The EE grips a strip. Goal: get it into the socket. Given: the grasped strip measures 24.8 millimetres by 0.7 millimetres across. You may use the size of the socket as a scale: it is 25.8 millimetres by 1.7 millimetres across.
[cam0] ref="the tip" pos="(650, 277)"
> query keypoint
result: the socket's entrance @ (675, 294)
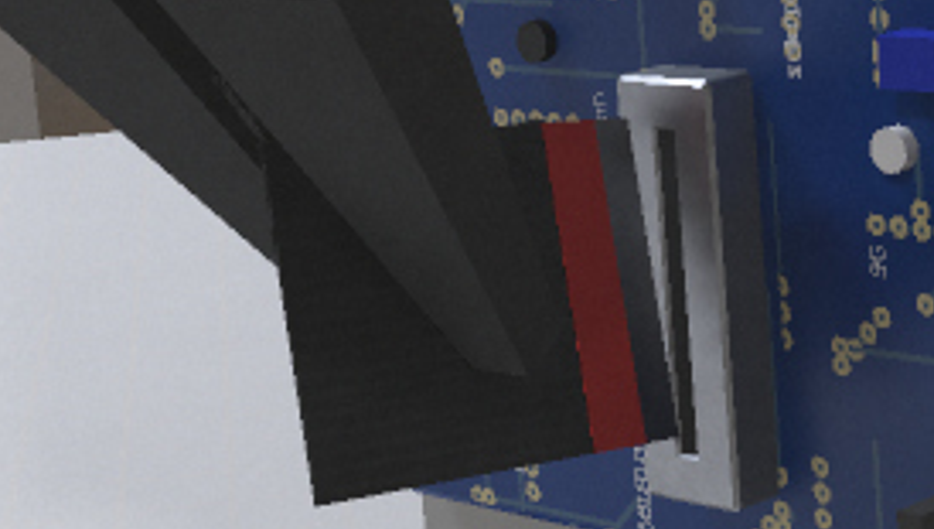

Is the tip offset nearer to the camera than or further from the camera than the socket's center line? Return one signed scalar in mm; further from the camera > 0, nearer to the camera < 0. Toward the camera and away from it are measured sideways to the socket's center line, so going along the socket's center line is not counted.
-0.7
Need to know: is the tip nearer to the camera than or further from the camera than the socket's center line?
Nearer
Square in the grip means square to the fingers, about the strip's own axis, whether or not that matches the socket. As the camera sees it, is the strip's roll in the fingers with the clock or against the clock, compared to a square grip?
against the clock
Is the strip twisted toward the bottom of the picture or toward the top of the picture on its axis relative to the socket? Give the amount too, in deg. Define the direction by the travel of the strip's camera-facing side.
Up, 13°
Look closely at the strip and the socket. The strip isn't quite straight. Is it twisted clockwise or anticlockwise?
anticlockwise
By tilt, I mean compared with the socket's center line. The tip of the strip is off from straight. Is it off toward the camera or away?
away
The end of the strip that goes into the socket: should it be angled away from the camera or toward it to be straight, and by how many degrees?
Toward the camera, 7°
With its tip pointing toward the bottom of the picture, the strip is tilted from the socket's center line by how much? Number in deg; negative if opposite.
6
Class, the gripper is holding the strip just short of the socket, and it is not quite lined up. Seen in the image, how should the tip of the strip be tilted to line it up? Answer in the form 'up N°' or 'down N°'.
up 6°
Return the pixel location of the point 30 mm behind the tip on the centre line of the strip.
(376, 312)
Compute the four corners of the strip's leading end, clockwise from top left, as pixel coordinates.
(621, 123), (628, 122), (678, 432), (672, 433)
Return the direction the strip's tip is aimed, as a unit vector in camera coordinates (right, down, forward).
[0.67, -0.08, 0.73]
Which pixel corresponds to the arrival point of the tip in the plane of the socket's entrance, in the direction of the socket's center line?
(674, 270)
